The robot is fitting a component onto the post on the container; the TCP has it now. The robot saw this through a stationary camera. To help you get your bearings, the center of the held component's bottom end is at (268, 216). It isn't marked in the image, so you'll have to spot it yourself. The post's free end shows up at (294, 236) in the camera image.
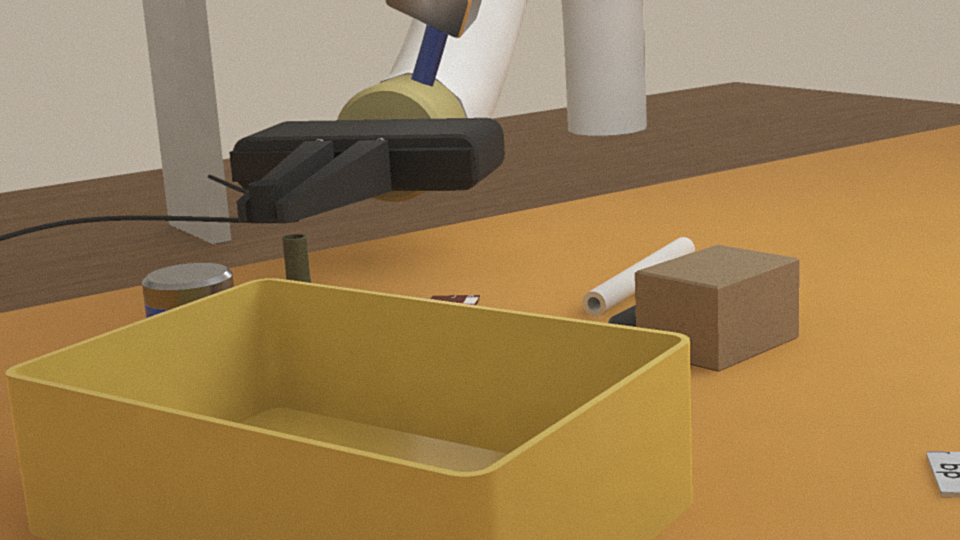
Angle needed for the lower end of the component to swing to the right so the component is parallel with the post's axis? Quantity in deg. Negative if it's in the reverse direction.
0

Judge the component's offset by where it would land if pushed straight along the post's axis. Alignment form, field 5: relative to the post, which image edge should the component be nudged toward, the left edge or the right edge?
Right edge

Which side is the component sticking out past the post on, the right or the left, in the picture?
left
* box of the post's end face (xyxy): [282, 233, 306, 239]
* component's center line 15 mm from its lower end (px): (265, 183)
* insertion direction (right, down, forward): [0.06, 0.97, 0.26]
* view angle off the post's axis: 77 degrees
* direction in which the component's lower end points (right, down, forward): [0.06, 0.97, 0.26]
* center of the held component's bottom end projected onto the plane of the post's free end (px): (270, 237)
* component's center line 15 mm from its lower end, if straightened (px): (265, 183)
